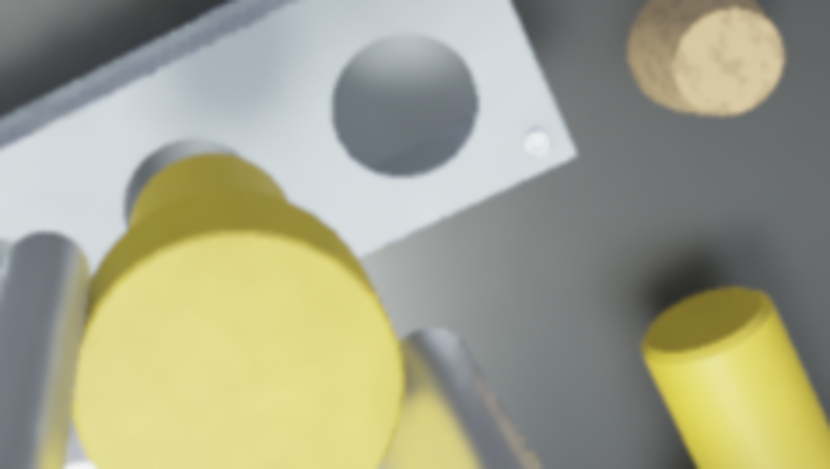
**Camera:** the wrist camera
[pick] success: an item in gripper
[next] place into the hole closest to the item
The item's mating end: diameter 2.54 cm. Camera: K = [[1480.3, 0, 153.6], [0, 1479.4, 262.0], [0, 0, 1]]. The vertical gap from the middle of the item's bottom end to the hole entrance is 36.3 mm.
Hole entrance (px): (194, 208)
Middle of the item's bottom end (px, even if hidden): (212, 231)
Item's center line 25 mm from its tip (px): (219, 279)
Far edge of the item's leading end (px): (210, 301)
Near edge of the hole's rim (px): (196, 138)
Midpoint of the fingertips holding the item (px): (229, 350)
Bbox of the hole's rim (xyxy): [122, 138, 266, 276]
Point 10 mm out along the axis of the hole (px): (193, 224)
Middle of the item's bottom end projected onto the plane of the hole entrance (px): (212, 171)
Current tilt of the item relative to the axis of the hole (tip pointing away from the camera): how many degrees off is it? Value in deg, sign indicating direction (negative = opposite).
1.9
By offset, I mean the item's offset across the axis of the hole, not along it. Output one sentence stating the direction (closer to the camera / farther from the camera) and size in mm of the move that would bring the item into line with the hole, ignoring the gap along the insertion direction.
Move it 6.9 mm farther from the camera.
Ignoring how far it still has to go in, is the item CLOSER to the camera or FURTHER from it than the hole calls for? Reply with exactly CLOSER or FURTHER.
CLOSER
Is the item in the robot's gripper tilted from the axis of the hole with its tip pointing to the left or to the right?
Left
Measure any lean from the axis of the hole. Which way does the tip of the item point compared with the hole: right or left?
Left
